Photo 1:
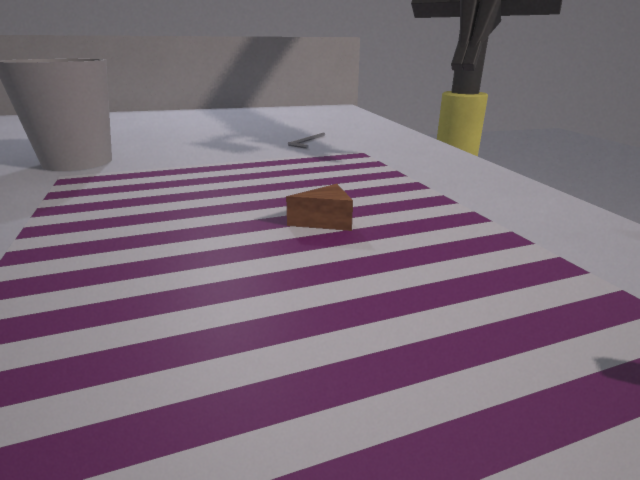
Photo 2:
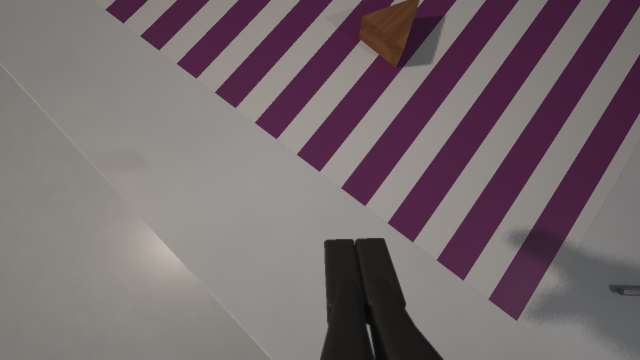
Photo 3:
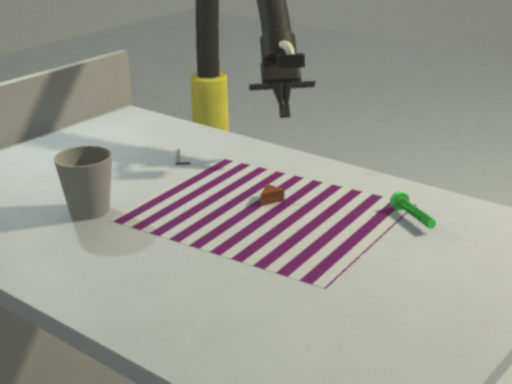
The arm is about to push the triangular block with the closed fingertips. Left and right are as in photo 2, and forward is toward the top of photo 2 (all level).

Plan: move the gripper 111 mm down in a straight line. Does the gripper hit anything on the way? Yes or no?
Yes
